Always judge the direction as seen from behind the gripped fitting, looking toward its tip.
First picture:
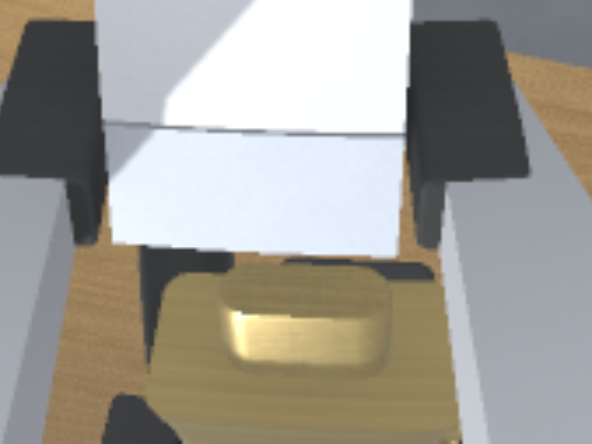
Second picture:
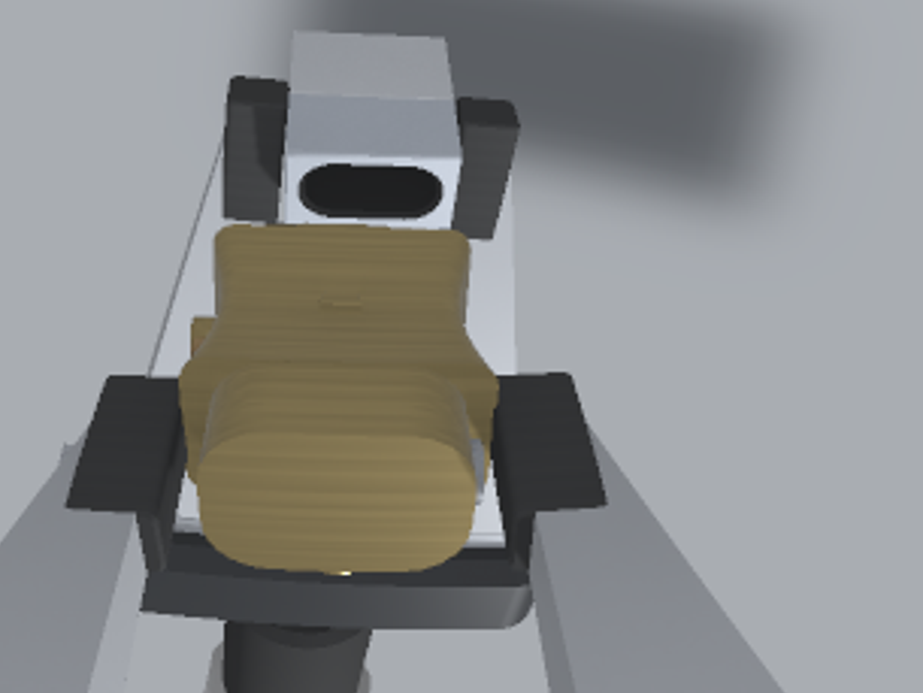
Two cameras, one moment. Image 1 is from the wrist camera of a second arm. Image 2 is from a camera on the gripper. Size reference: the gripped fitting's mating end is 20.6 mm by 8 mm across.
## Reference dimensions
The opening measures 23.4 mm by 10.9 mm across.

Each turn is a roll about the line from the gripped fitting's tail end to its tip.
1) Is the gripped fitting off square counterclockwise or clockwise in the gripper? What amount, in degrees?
clockwise, 2.2 degrees
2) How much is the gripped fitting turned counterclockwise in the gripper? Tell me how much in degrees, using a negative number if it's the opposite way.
-2.2
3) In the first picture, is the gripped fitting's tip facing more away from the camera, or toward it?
toward
